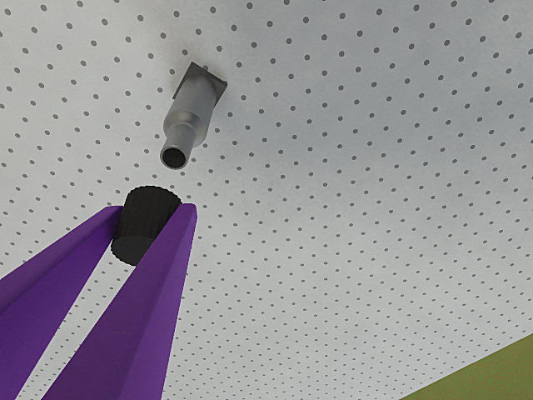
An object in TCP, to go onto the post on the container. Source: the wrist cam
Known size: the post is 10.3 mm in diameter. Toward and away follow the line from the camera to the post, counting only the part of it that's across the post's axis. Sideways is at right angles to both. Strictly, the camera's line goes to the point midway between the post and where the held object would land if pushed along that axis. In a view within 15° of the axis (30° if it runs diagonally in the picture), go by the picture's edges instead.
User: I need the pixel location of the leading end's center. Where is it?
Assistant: [155, 204]
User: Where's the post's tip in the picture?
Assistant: [173, 158]
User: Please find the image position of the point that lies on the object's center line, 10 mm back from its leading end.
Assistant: [148, 231]
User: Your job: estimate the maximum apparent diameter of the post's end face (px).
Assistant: 29 px
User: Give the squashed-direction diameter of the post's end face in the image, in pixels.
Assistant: 24 px
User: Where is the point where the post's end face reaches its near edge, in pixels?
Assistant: [178, 146]
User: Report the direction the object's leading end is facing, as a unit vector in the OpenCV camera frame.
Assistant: [0.00, -0.77, 0.64]
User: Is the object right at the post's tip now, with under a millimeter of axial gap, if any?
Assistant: no
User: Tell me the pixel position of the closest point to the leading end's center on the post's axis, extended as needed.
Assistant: [155, 205]
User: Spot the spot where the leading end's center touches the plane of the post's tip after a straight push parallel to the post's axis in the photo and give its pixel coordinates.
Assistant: [173, 156]
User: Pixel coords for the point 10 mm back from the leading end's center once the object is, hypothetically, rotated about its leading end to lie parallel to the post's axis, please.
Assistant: [147, 225]
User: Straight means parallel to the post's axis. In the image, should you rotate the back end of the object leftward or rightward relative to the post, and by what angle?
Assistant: Leftward, 5°
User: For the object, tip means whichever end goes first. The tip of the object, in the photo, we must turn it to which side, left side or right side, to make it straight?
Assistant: right
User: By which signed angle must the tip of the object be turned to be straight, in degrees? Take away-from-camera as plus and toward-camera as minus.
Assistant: +13°
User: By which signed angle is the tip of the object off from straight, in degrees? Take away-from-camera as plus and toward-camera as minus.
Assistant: -13°
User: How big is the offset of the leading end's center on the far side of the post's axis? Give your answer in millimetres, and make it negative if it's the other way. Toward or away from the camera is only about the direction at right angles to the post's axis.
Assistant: -0.5
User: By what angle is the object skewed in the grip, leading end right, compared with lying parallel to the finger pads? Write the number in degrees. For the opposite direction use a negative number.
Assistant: 1
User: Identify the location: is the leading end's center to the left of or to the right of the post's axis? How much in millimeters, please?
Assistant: left, 0.2 mm
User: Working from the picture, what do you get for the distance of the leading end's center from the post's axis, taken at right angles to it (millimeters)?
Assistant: 0.6 mm
